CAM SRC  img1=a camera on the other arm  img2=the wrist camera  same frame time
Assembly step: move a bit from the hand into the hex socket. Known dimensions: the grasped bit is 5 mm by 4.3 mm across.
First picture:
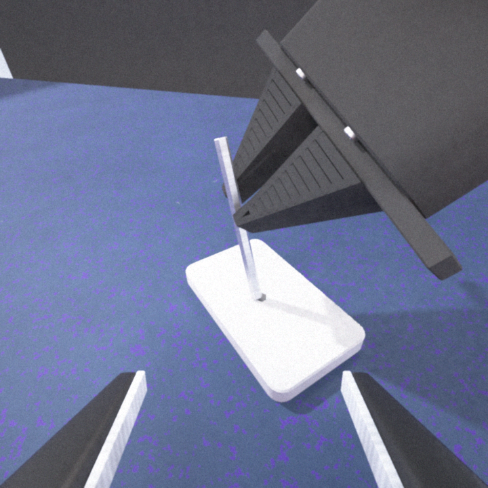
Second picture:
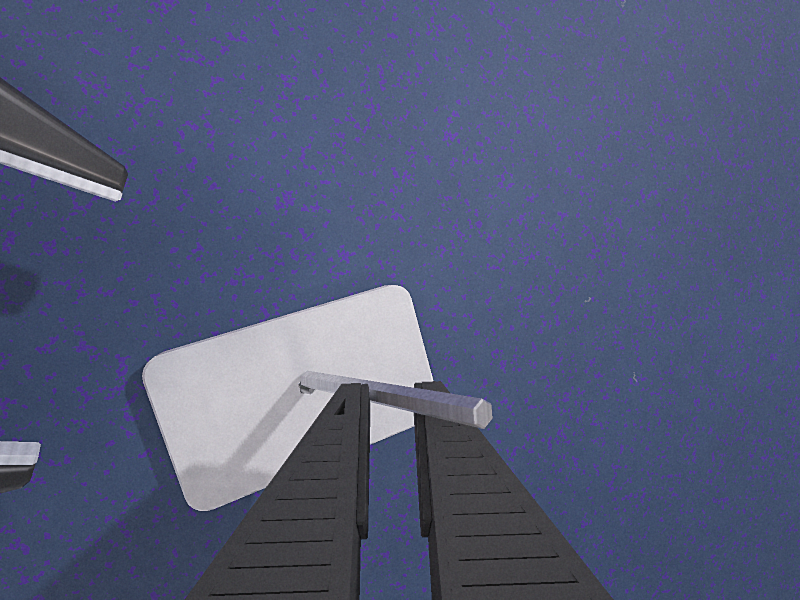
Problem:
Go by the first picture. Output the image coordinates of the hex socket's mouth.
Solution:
(261, 296)

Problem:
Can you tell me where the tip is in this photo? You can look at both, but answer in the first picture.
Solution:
(256, 297)

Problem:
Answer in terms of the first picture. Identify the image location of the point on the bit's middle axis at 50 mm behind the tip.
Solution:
(231, 186)

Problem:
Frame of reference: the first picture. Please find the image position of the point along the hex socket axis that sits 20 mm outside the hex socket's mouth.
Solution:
(261, 262)

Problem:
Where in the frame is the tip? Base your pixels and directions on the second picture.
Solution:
(307, 379)

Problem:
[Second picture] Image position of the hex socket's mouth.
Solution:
(308, 385)

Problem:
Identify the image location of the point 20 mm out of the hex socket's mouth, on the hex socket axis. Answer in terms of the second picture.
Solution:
(316, 404)

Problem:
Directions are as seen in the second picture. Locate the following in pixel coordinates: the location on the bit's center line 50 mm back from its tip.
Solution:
(415, 400)

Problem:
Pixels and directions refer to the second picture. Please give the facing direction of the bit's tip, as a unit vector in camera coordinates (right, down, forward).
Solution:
[-0.60, 0.07, 0.80]

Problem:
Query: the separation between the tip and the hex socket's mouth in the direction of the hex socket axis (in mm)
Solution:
1 mm

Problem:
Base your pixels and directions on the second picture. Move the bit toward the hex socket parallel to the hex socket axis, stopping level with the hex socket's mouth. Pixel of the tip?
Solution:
(307, 378)

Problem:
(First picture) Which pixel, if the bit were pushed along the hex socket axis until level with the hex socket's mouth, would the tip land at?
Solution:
(256, 298)

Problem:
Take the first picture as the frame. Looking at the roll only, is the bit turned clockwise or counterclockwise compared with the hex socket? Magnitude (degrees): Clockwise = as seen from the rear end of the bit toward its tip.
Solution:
clockwise, 14 degrees

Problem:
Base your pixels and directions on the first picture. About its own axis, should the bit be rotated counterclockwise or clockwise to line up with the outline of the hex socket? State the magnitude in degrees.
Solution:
counterclockwise, 14 degrees

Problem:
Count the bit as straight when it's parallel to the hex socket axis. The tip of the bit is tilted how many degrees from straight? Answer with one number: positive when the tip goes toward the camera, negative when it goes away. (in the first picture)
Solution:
+16°

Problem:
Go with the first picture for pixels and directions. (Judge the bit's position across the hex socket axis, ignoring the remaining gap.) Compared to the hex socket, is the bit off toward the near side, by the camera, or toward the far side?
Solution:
Toward the near side, 1 mm.

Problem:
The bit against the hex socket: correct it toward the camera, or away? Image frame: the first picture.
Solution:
away

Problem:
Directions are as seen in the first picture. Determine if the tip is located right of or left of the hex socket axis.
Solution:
left

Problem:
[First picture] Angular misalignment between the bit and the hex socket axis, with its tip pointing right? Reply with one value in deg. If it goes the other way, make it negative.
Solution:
12
